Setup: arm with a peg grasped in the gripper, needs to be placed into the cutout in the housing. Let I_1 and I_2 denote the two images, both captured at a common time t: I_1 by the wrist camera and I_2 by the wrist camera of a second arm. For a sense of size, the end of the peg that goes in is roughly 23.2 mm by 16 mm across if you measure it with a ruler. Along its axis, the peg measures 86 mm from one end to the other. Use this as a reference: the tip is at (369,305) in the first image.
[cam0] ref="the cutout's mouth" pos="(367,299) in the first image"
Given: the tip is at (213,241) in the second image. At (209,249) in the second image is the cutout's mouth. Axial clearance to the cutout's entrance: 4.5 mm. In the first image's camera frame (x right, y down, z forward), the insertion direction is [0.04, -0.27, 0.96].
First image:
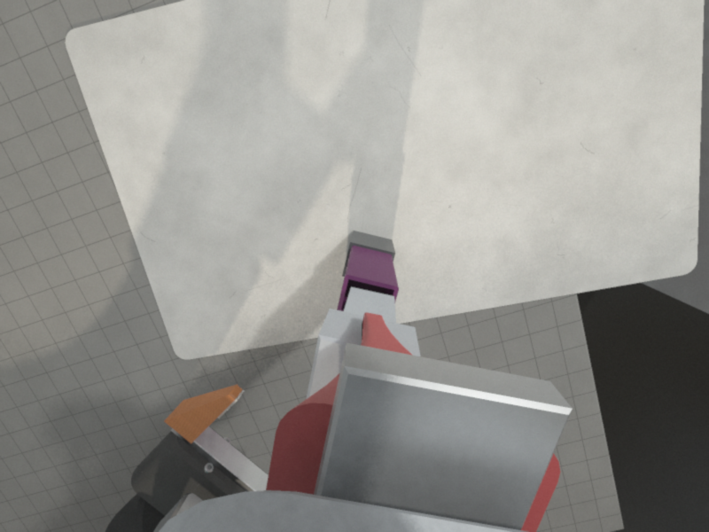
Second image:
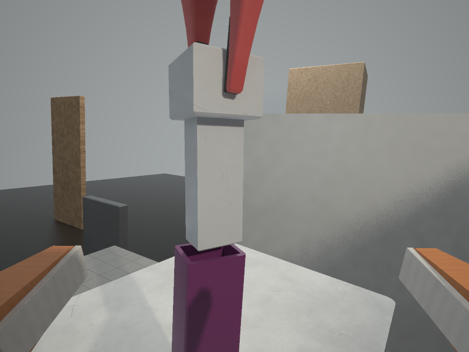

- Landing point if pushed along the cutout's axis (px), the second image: (213,250)
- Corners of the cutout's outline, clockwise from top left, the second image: (179,246), (224,240), (240,253), (191,261)
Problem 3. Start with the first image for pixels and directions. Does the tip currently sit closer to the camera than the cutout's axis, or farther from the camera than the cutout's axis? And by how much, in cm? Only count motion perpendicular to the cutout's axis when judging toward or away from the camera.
0.14 cm farther
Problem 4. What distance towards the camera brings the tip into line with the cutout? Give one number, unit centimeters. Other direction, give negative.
0.14
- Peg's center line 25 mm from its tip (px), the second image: (213,192)
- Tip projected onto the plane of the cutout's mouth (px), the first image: (369,302)
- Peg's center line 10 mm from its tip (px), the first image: (368,311)
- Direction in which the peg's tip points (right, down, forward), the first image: [0.07, -0.24, 0.97]
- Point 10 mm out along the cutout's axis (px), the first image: (367,306)
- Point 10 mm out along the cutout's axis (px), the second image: (210,230)
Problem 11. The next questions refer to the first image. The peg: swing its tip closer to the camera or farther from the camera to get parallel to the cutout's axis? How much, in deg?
2° closer
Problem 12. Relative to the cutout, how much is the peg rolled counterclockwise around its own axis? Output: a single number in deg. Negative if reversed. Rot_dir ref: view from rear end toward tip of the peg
2
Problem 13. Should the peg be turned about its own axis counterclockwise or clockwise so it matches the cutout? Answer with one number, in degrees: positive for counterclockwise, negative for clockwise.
-2
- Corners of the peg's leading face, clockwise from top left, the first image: (352,288), (392,297), (386,322), (347,313)
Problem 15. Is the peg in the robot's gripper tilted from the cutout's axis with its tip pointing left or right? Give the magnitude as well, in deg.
2° right
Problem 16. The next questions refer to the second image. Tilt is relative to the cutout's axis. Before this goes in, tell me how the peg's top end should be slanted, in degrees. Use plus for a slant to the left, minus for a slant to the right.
-3°
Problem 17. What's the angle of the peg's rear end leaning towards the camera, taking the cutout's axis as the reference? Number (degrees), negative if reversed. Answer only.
0
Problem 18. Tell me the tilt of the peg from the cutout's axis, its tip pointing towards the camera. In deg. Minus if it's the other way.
0
